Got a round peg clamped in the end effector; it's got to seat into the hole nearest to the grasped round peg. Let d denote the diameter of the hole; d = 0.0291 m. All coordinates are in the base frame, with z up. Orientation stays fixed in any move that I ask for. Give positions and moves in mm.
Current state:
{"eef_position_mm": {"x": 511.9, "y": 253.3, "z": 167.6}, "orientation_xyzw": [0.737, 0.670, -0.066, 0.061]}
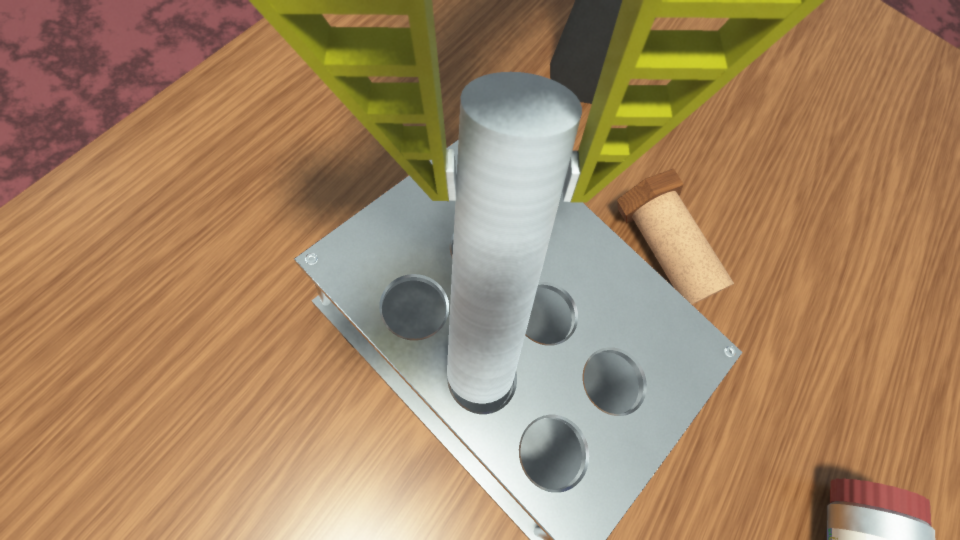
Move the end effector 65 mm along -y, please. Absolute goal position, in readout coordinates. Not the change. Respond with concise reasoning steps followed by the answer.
Now at {"x": 511.9, "y": 253.3, "z": 167.6}
Move by {"x": 0.0, "y": -65.0, "z": 0.0}
x: 511.9 + 0.0 = 511.9
y: 253.3 - 65.0 = 188.3
z: 167.6 + 0.0 = 167.6
So: {"x": 511.9, "y": 188.3, "z": 167.6}
